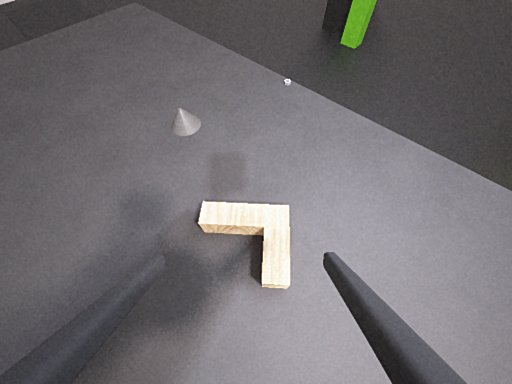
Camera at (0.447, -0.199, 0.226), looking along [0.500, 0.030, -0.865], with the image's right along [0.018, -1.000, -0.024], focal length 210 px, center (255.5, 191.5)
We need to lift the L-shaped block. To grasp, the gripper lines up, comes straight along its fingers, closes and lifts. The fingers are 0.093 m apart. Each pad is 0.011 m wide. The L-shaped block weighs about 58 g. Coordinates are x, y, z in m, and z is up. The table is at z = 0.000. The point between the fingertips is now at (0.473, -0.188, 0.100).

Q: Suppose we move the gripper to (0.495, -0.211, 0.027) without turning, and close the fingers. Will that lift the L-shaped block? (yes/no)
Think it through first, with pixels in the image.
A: Open fingertips: (224, 255) and (324, 253)
Their height above the table: 0.027 m
Way in: clear.
The fingers overlap it by 0.005 m from their tips.
Width at the pads: 0.024 m
Once gripped, the pads press on it about 5° from head-on.
Weight: about 58 g
Center of mass: (255, 232)
The pads can hold that.
Answer: yes
